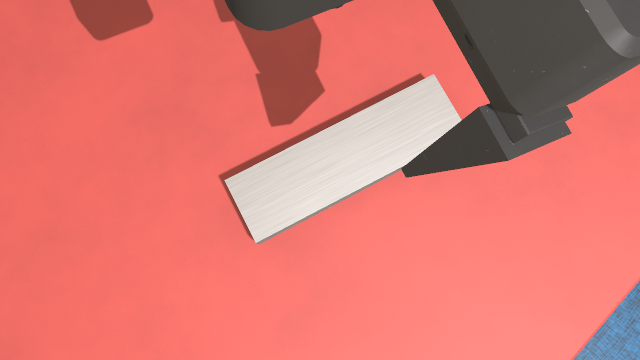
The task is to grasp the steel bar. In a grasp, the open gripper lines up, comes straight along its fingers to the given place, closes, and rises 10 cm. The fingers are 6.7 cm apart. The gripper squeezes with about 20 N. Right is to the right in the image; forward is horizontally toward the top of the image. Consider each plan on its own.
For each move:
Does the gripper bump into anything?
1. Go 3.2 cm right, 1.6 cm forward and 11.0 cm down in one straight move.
No
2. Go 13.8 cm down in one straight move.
Yes
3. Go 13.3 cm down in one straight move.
Yes
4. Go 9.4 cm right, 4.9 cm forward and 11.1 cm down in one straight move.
No
